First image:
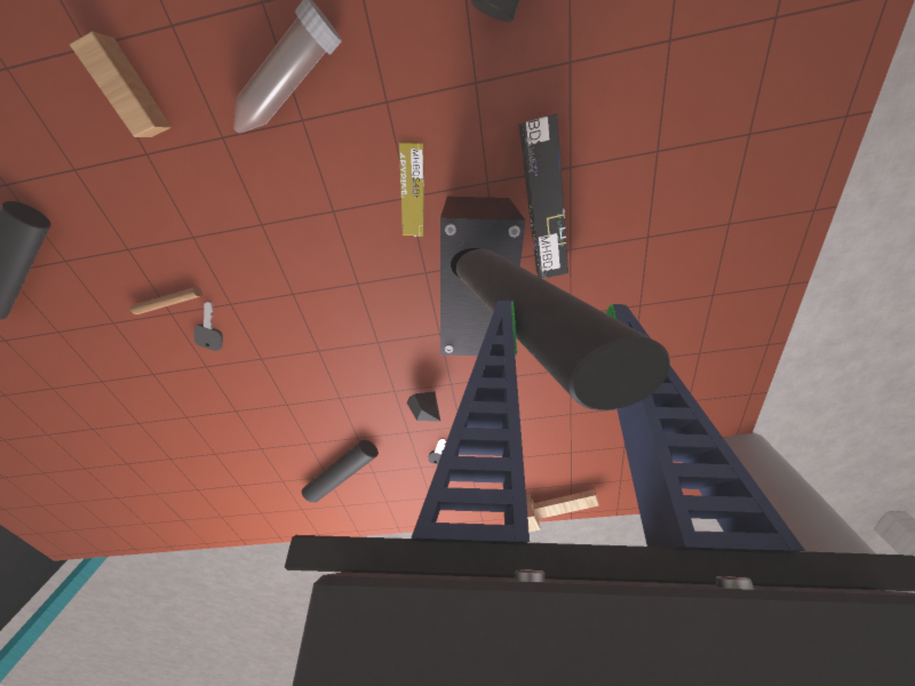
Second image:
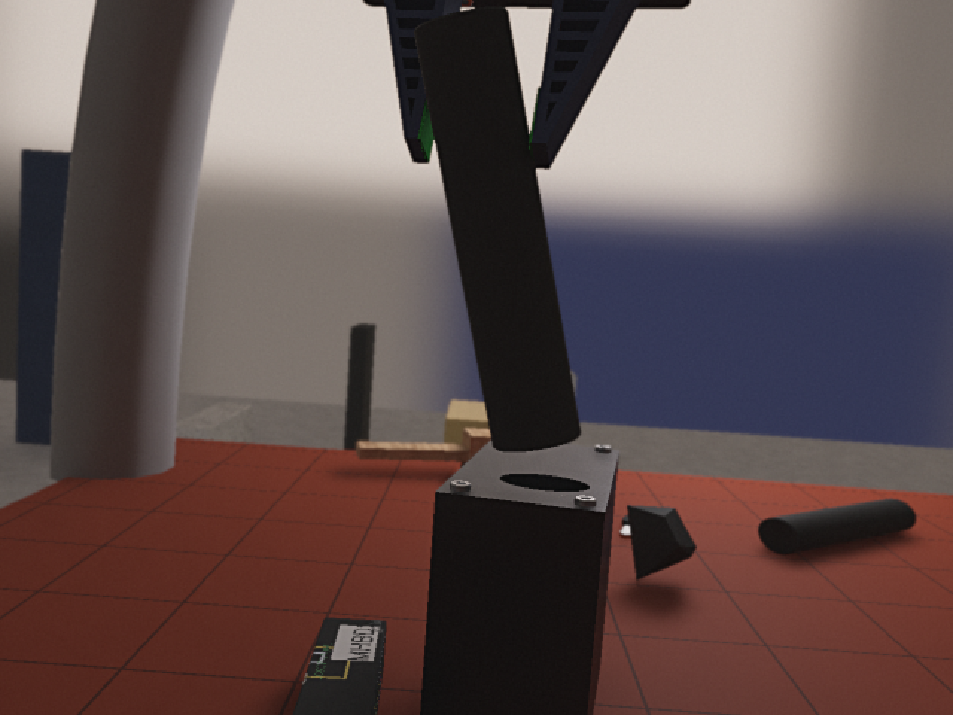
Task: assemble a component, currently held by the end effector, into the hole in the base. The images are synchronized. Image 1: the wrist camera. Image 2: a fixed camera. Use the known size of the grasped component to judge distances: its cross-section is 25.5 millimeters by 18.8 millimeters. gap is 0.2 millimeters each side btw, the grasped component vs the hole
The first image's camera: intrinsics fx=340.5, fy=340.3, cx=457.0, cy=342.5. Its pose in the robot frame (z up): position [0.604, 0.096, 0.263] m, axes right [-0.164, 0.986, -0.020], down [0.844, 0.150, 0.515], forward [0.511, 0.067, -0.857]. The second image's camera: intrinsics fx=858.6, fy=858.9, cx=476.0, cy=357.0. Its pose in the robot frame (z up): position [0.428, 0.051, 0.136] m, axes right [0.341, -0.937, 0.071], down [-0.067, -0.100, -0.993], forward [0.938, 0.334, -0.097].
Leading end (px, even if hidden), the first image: (479, 267)
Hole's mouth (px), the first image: (473, 265)
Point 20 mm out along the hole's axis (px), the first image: (474, 277)
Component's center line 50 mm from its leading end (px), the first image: (514, 294)
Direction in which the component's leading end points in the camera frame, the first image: [-0.22, -0.41, 0.89]
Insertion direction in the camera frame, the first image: [0.02, -0.51, 0.86]
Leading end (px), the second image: (537, 441)
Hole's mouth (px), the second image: (544, 482)
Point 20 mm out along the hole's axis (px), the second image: (550, 413)
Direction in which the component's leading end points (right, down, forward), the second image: [0.18, 0.97, 0.15]
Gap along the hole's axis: 11.9 mm
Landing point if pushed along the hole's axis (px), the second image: (533, 483)
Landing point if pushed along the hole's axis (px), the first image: (478, 260)
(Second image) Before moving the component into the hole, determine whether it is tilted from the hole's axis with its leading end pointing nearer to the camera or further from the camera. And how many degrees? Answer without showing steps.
Further, 5°
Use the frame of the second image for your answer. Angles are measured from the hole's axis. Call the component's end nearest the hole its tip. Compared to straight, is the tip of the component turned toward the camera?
No
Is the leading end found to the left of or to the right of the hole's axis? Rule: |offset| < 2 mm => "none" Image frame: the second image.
Left
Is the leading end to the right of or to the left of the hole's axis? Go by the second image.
Left
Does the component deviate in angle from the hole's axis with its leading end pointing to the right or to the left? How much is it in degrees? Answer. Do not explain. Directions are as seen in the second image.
Right, 14°
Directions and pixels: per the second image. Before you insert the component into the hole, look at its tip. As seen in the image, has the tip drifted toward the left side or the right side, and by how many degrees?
The right side, 14 degrees
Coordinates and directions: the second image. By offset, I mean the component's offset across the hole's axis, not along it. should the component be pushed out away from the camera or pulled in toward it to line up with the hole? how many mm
pushed out away from the camera, 2.7 mm
